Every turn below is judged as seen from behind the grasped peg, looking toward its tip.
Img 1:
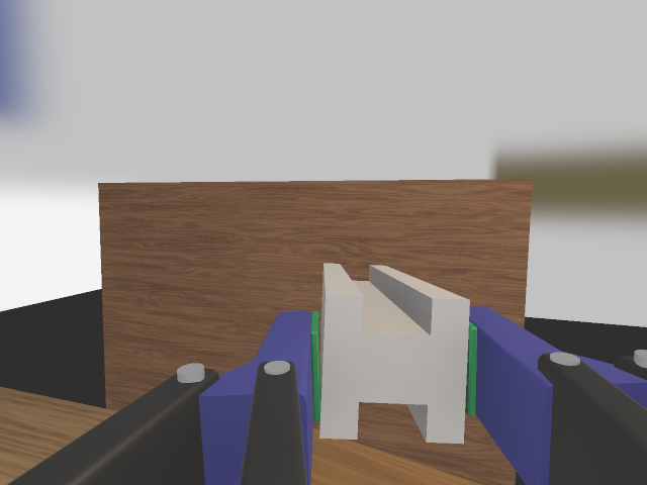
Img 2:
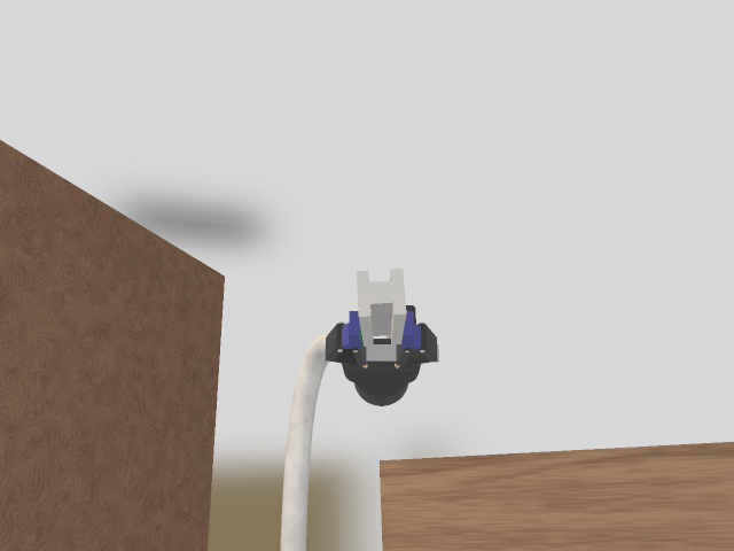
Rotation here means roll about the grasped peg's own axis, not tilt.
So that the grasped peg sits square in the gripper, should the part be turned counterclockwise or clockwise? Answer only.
Counterclockwise
